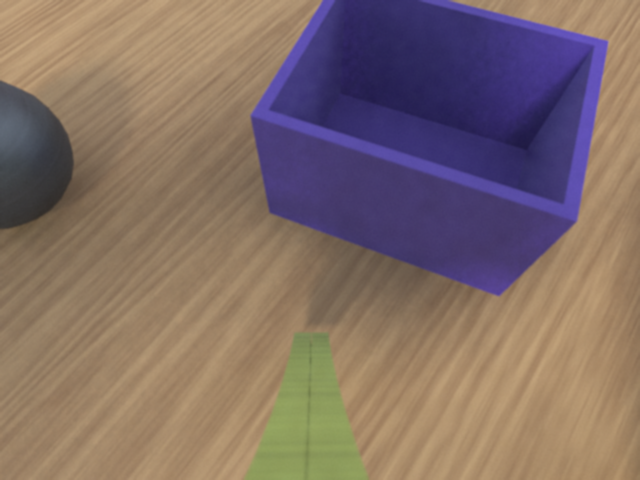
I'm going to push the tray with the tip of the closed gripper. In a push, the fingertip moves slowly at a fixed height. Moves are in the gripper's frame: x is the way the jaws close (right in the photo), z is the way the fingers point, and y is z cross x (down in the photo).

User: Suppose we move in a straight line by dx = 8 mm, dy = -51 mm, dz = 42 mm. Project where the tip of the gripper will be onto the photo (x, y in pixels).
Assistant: (330, 177)

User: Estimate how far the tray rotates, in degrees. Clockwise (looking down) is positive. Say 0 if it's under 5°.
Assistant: 18
